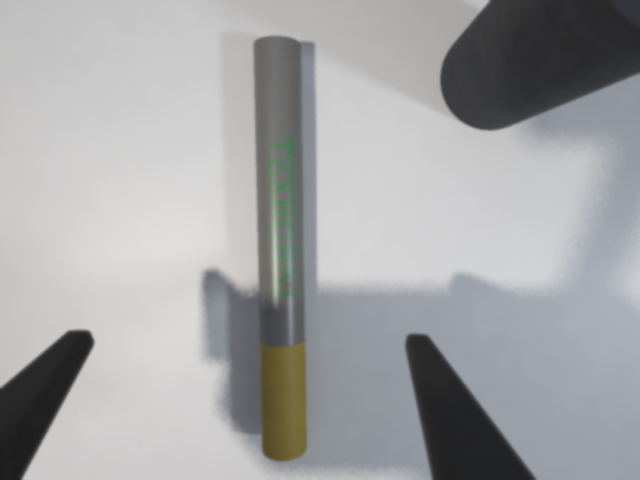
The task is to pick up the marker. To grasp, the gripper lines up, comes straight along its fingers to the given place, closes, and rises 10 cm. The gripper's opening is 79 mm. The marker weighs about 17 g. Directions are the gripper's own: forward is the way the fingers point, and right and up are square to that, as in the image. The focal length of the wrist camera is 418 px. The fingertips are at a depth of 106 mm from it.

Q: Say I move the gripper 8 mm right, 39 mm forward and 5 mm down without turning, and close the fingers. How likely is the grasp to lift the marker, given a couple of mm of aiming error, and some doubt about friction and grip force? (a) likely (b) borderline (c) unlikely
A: b

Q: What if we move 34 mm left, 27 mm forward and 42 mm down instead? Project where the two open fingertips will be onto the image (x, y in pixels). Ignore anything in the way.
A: [64, 359] and [282, 362]
